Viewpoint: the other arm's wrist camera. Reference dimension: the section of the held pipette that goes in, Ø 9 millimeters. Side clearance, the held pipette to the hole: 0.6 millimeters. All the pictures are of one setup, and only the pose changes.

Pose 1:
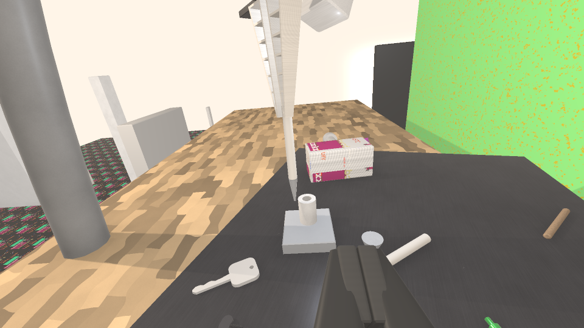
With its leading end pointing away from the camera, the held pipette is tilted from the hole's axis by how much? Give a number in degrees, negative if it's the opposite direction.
-6
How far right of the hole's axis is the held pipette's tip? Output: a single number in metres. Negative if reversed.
-0.013
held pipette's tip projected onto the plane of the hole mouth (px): [295, 202]

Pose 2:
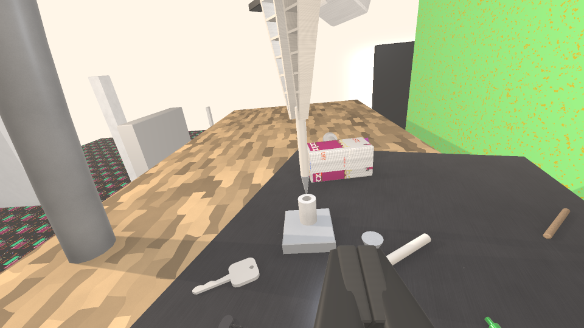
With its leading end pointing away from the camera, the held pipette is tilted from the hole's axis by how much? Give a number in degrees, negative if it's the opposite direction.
+9
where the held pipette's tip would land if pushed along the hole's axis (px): [306, 195]

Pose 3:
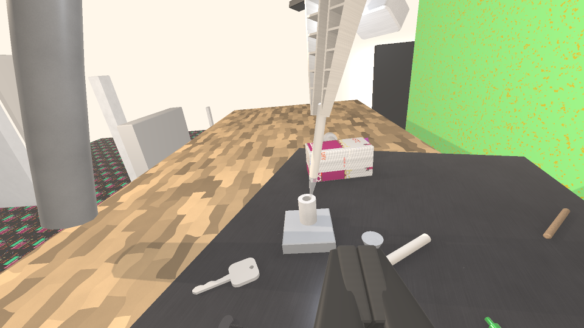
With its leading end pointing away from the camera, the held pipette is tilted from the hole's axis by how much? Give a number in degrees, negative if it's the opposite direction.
+1
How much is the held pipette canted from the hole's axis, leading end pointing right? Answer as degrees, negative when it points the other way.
-10
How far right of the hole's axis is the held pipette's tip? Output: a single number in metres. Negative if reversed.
+0.004
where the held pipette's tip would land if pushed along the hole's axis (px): [310, 199]

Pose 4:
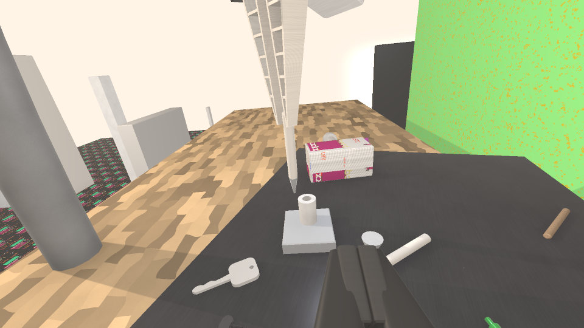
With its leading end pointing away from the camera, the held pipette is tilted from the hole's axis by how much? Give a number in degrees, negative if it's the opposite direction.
+19
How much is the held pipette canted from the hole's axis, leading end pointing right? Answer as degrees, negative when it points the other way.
-1
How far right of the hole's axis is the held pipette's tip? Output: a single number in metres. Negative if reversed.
-0.013
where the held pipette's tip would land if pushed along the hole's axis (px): [295, 197]

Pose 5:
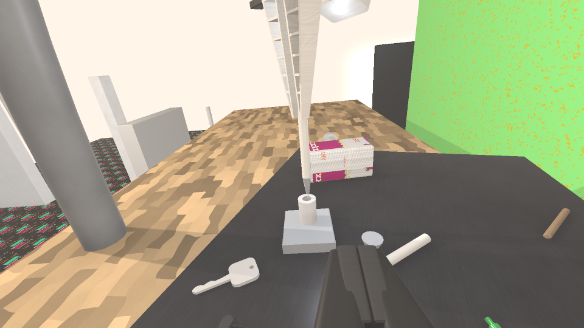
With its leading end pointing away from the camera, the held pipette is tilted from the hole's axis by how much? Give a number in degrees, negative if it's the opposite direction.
0
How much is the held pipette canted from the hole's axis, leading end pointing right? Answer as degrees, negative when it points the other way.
0
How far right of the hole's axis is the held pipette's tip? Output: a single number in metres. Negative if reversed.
+0.001
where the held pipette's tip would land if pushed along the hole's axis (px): [308, 198]

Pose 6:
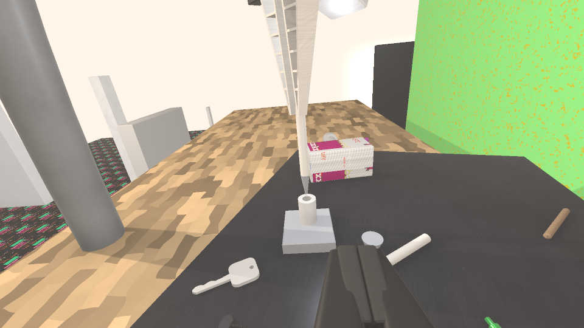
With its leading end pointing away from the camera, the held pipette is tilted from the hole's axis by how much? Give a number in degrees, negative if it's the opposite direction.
0
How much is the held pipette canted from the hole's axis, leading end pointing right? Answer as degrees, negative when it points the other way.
0
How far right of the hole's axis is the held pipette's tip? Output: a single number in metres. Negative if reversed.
0.000
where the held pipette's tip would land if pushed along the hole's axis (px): [306, 198]

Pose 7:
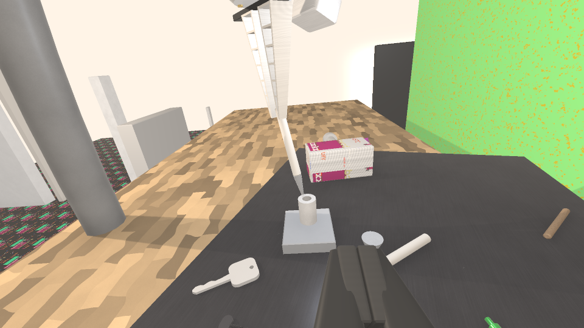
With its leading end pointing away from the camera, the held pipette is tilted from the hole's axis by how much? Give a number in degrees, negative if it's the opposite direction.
-17
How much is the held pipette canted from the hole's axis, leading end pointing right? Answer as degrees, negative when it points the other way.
+11
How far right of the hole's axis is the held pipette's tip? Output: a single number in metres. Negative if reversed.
-0.004
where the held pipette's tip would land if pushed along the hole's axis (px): [303, 198]

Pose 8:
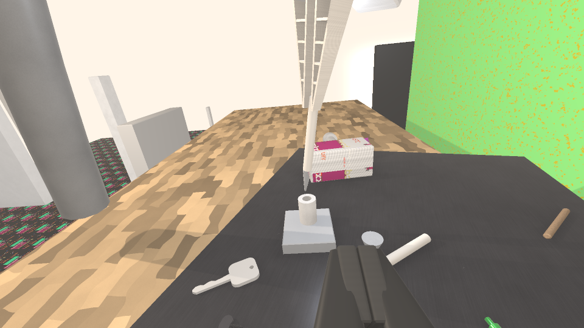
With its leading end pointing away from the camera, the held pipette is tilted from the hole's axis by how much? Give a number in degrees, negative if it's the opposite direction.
+4
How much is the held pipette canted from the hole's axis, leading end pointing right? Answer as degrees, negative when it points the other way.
-8
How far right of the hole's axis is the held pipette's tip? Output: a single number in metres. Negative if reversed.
-0.001
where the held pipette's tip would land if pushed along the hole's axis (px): [305, 198]
